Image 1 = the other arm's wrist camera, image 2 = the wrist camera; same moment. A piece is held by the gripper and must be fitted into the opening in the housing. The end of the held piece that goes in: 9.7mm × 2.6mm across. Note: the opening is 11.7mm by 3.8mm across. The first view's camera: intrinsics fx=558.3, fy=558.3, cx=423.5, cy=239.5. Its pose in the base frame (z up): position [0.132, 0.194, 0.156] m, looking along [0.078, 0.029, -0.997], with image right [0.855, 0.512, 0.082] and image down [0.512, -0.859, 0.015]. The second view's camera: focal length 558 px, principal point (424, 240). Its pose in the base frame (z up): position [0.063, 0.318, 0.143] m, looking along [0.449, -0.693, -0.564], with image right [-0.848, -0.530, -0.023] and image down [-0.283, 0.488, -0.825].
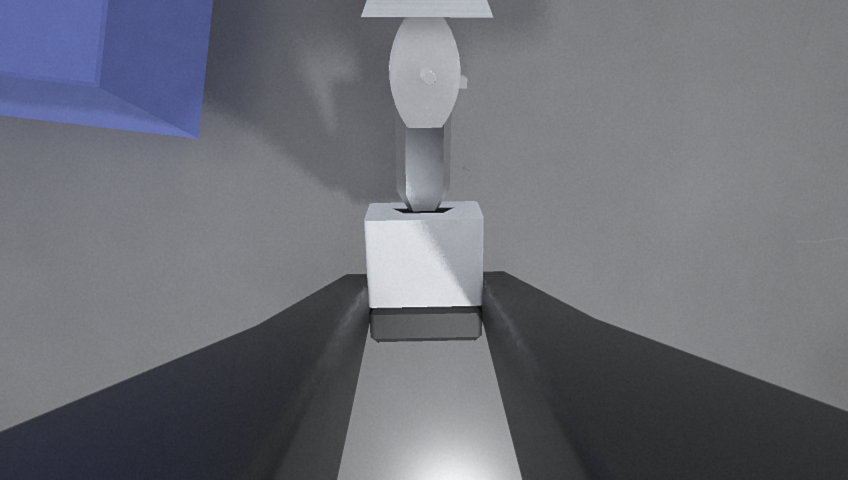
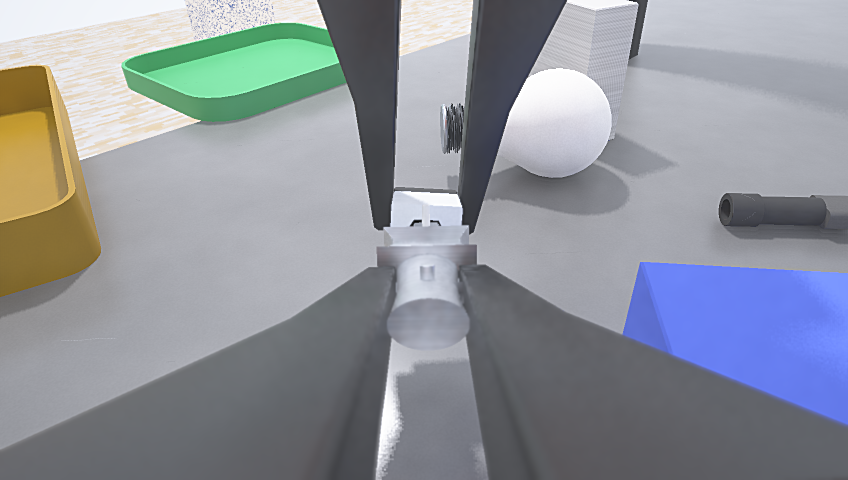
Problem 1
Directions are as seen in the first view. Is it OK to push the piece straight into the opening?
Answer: Not yet. Tilt the piece's tail end 5 degrees further from the camera, pivoting on its tip. Roll it 5 degrees clockwise, as seen from its tail end. Then push it straight in.
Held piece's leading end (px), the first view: (423, 209)
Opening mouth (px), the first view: (423, 210)
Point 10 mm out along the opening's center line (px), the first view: (422, 155)
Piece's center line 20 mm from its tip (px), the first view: (424, 97)
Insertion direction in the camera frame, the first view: [0.02, 0.95, 0.31]
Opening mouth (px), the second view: (426, 226)
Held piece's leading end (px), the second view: (426, 225)
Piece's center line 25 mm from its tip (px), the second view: (426, 243)
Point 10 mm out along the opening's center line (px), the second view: (426, 236)
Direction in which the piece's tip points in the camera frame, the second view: [0.00, -0.21, 0.98]
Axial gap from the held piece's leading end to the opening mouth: 0.0003 m
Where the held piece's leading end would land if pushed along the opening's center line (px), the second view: (426, 224)
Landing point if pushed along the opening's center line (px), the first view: (423, 211)
